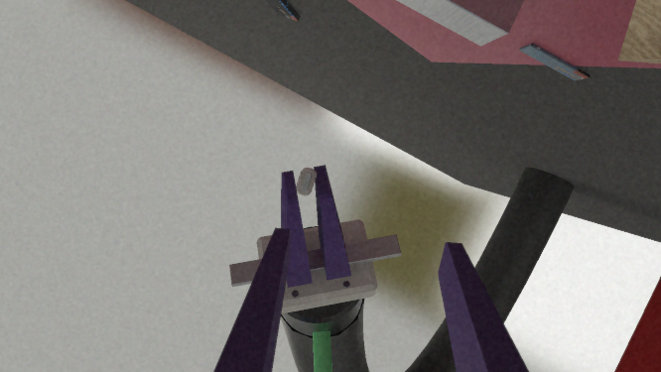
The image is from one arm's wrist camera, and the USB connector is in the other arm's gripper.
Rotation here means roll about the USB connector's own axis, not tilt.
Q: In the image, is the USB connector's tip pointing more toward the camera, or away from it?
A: toward
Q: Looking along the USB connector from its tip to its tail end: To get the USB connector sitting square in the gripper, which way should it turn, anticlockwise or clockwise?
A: anticlockwise
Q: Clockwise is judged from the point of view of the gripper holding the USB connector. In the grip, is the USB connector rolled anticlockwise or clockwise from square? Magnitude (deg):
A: anticlockwise, 26°
